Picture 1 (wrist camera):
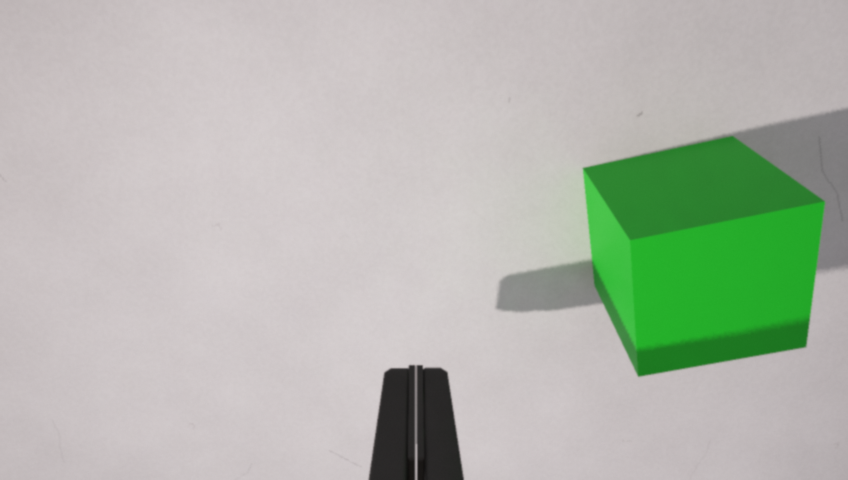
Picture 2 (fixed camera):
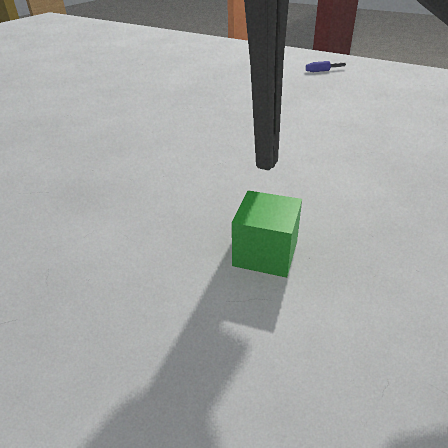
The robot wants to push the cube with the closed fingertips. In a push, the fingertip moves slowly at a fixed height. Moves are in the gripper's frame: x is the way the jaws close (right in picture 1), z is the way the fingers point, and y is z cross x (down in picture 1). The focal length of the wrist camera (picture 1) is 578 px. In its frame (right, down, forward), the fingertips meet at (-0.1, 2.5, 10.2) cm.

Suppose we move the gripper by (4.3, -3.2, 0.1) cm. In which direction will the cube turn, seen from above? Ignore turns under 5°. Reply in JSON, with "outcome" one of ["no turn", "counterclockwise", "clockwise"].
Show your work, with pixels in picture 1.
The push goes from (415, 381) to (701, 221).
In picture 1, it goes mostly right.
The center of mass is at (687, 251). Projected to the push's height, it's at (703, 272).
The push's line passes above the center of mass.
Pushing right, above the center of mass, turns it clockwise.
Answer: {"outcome": "clockwise"}

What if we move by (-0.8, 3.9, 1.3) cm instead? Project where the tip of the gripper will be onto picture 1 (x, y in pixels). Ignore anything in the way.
(381, 461)

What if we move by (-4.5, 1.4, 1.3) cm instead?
(201, 384)

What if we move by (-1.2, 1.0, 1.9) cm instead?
(361, 351)

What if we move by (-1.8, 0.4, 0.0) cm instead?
(316, 398)
